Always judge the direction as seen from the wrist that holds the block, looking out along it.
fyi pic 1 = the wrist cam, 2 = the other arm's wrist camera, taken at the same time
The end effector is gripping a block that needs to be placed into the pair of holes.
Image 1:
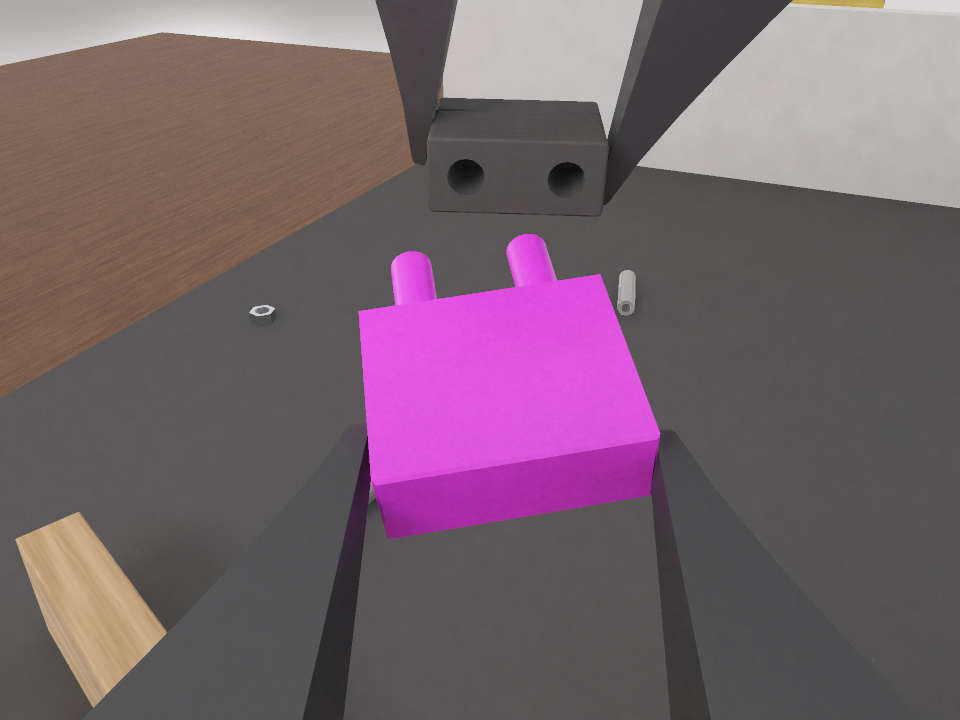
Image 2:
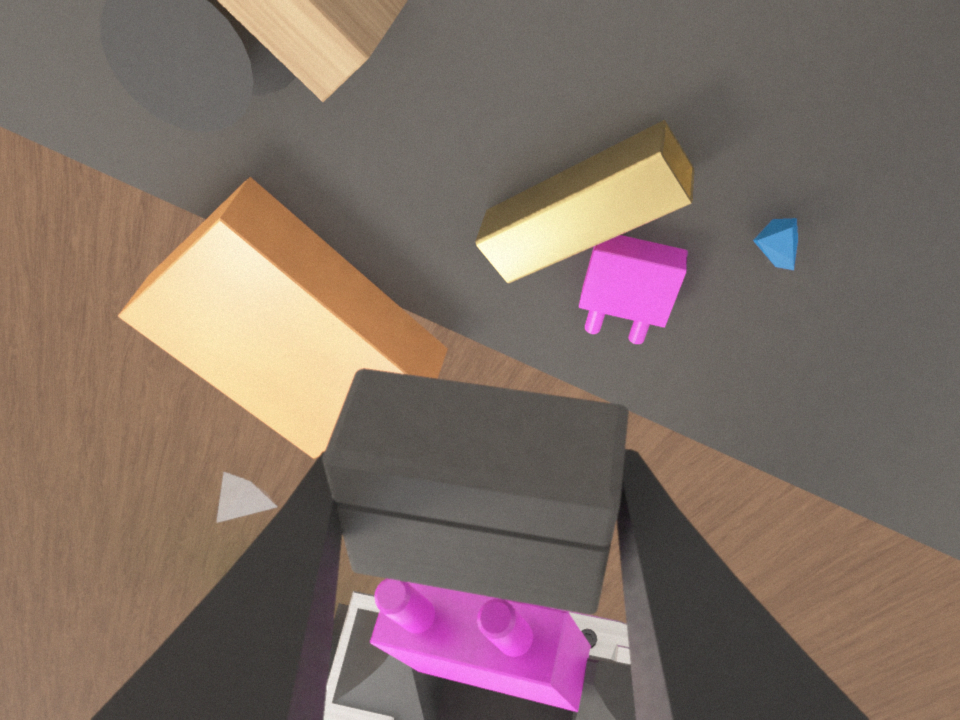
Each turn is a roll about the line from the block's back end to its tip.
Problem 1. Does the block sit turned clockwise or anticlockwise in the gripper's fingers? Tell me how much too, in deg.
Anticlockwise, 3 degrees
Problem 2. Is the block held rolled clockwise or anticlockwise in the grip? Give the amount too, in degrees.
Anticlockwise, 3 degrees
